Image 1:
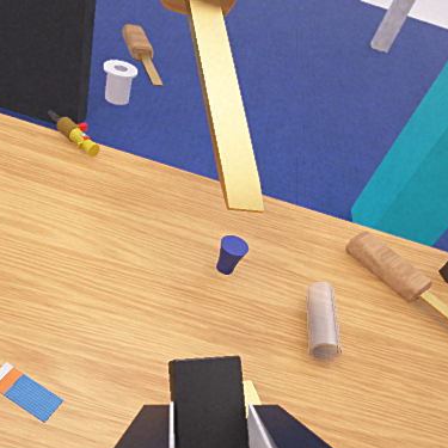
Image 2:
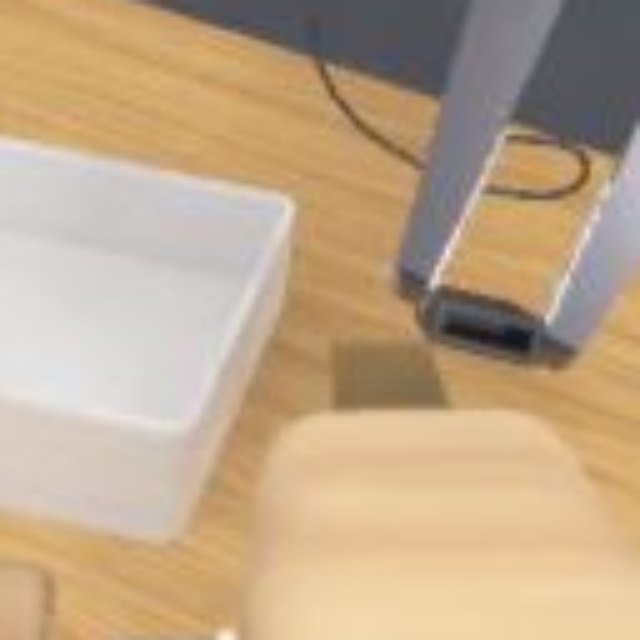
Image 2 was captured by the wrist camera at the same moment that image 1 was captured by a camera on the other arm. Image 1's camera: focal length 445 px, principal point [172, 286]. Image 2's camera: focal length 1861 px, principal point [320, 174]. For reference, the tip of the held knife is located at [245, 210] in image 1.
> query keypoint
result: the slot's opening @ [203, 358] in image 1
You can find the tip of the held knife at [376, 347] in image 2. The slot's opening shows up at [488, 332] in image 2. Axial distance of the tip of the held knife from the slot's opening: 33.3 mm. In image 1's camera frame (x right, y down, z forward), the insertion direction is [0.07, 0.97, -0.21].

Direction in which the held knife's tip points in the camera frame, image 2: [-0.01, -0.08, 1.00]
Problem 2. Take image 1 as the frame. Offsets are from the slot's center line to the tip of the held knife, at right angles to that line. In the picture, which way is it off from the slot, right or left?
right
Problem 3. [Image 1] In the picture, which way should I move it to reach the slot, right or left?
left
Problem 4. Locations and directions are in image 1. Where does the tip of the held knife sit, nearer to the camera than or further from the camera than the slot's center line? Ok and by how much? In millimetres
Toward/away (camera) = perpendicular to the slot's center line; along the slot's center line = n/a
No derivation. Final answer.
7 mm further
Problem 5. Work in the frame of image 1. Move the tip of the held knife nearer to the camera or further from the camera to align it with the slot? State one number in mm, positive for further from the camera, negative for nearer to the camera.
-7
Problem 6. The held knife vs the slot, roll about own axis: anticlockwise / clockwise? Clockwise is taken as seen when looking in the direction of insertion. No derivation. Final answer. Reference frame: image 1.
Anticlockwise
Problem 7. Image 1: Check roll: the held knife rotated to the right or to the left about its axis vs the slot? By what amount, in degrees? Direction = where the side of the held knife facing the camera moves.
14 degrees right
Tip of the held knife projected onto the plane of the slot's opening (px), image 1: [262, 355]
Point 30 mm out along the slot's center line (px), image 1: [191, 219]
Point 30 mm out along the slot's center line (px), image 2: [508, 351]
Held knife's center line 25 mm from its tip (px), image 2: [387, 395]
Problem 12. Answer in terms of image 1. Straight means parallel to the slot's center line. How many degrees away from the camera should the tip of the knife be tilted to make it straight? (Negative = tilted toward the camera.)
4°
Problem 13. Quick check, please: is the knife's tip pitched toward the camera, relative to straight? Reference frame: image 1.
Yes
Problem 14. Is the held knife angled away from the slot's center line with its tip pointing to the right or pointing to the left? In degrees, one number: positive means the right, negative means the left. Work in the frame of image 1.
5
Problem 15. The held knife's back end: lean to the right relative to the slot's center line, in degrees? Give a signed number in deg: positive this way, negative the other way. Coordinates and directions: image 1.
-5
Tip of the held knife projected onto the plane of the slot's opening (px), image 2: [372, 327]
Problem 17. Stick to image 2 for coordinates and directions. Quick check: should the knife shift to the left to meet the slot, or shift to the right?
It should shift to the right.
